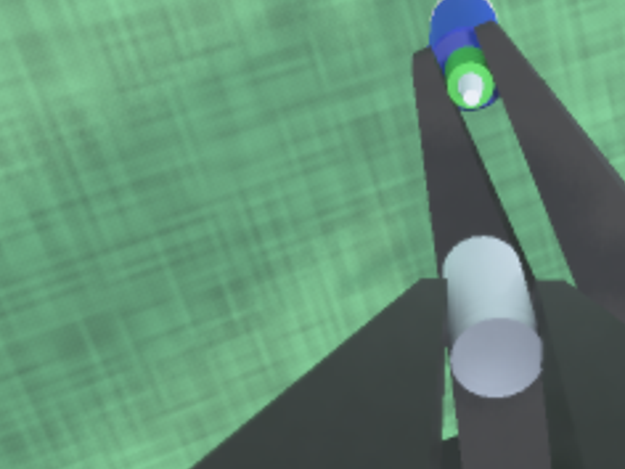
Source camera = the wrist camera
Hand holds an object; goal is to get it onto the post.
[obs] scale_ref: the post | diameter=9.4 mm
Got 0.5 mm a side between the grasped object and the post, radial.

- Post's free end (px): [471, 97]
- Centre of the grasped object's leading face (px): [481, 270]
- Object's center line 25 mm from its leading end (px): [495, 345]
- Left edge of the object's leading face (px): [443, 275]
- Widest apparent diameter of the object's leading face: 77 px
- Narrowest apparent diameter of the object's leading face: 68 px
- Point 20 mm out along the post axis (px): [475, 130]
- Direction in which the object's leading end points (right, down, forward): [-0.05, -0.41, 0.91]
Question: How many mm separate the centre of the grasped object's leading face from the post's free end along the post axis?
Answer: Hard to tell when looking along the axis: about 0 to 12 mm. A look from the side would help.
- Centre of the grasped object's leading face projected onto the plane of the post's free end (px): [480, 256]
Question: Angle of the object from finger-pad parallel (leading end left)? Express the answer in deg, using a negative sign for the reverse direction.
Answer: 4
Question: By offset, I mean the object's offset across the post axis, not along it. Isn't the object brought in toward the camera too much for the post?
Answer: No
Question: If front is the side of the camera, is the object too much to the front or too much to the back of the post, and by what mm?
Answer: Too much to the back, 30 mm.
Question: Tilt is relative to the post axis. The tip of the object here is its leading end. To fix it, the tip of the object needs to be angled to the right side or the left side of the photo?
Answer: It needs to be angled to the right side.
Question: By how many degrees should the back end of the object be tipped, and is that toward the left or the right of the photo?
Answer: 2°, toward the left.
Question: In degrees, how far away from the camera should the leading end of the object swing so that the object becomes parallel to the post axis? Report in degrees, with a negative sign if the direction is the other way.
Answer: 1
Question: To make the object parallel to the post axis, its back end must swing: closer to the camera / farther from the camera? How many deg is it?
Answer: Closer, 1 deg
